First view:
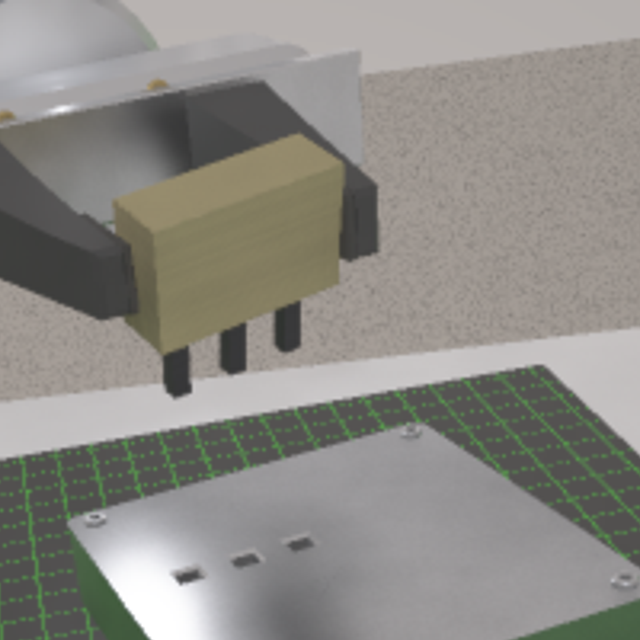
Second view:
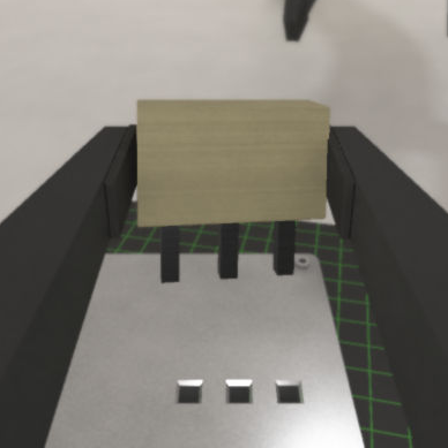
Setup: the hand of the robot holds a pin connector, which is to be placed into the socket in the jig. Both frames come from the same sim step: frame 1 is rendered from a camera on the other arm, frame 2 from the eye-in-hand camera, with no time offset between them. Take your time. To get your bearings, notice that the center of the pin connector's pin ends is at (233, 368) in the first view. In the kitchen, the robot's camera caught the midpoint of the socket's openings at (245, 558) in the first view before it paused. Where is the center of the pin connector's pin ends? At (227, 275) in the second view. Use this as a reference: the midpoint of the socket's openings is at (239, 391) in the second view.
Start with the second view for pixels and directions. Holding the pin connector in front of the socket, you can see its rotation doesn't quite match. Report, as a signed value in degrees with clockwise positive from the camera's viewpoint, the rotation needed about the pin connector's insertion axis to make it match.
+10.2 degrees
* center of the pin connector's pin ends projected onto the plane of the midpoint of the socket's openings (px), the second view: (227, 404)
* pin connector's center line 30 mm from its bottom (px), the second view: (230, 133)

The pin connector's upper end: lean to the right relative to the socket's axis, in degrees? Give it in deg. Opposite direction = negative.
0.9

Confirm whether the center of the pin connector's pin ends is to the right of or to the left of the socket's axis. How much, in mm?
left, 2.7 mm

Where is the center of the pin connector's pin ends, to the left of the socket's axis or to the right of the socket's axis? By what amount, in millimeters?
left, 2.7 mm
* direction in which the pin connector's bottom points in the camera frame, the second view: [-0.02, 0.99, 0.12]

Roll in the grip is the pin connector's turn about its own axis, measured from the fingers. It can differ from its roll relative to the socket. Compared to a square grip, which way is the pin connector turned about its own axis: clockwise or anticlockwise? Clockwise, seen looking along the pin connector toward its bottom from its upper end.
anticlockwise
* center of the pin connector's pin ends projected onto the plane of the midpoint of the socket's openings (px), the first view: (251, 547)
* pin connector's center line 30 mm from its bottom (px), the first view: (229, 215)
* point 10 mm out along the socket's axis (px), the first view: (240, 512)
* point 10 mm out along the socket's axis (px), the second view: (239, 360)

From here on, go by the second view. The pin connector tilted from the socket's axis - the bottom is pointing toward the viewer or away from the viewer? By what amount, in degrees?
toward, 14.5°

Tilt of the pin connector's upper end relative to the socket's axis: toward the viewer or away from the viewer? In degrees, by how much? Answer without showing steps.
away, 14.5°
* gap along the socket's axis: 37.0 mm

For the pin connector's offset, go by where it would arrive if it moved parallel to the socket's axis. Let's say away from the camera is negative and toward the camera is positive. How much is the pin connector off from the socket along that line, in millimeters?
+3.4 mm

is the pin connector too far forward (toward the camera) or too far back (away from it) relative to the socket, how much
too far forward, 3.4 mm
